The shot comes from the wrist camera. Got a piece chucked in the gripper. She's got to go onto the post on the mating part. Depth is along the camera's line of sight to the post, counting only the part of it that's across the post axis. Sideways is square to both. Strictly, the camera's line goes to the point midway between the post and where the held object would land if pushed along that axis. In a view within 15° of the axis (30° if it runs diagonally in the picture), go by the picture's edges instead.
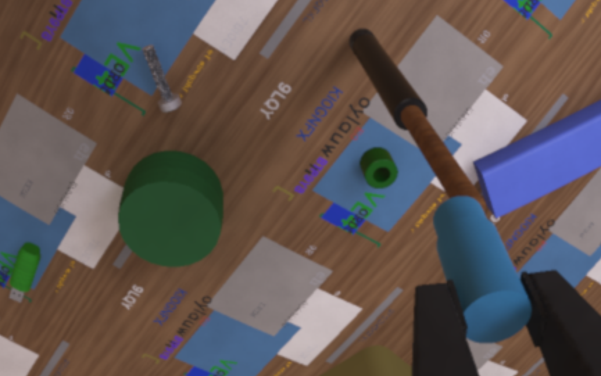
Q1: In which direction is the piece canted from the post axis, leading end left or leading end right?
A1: Right
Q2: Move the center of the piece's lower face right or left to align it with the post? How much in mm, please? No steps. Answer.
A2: 4.6 mm right
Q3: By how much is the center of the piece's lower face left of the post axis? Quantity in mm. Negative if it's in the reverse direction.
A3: +4.6
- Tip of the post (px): [472, 208]
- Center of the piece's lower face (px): [457, 217]
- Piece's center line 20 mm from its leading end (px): [475, 261]
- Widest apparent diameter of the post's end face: 29 px
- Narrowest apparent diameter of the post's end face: 22 px
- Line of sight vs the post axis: 39 deg
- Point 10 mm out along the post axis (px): [485, 228]
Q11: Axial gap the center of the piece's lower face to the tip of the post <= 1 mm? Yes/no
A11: Yes
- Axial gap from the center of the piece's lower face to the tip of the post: 0.9 mm
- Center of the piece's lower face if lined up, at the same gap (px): [473, 210]
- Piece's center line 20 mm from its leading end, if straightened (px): [483, 260]
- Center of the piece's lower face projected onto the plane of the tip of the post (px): [456, 215]
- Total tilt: 6 deg
